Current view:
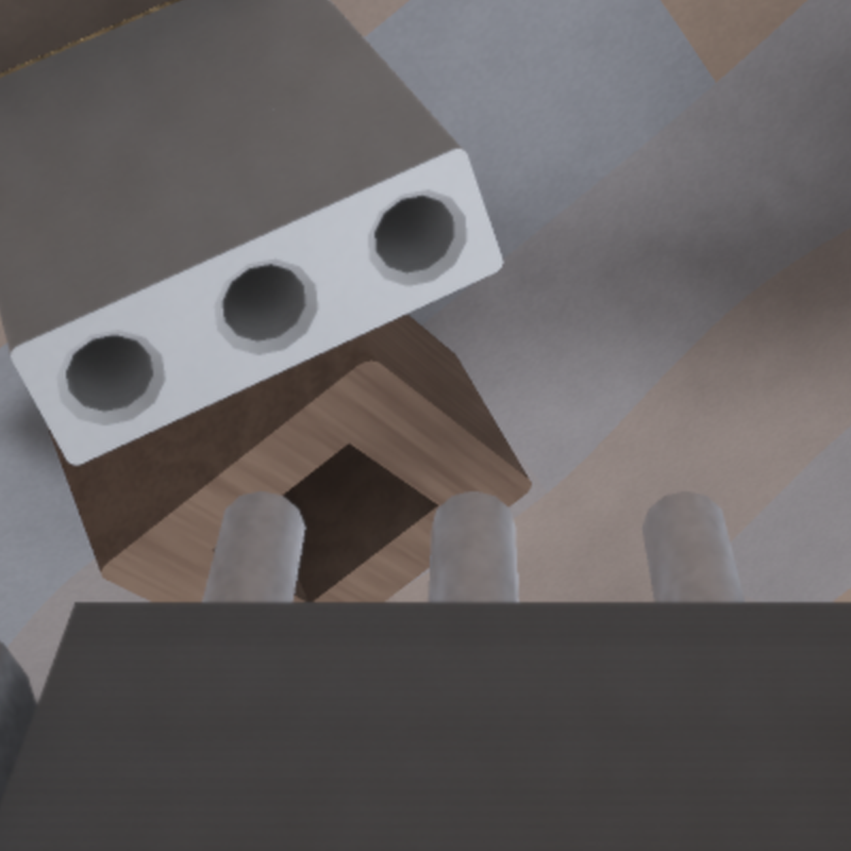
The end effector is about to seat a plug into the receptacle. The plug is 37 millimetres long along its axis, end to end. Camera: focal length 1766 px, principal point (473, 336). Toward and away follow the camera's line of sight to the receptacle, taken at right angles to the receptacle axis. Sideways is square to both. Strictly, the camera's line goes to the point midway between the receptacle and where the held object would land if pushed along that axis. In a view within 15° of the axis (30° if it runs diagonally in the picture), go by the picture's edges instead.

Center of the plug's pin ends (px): (473, 527)
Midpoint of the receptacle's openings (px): (266, 307)
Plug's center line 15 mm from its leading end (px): (473, 684)
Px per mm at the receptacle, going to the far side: 12.1
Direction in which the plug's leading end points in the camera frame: [0.00, -0.42, 0.91]
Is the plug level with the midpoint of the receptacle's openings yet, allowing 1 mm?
No
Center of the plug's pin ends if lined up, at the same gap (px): (404, 562)
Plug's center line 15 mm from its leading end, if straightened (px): (575, 692)
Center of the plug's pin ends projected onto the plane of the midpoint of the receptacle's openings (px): (322, 281)
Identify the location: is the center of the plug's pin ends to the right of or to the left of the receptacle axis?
Right
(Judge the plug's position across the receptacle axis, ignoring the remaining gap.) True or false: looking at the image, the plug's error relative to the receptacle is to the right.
True
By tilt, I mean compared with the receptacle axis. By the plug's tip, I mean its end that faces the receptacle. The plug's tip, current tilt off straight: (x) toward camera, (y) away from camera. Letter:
y
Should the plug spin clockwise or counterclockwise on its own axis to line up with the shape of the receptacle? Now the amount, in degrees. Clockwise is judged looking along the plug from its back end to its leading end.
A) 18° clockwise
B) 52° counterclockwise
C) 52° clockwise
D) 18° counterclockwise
D
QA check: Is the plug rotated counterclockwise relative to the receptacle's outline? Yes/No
No
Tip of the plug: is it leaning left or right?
Right.
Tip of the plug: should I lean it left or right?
Left.
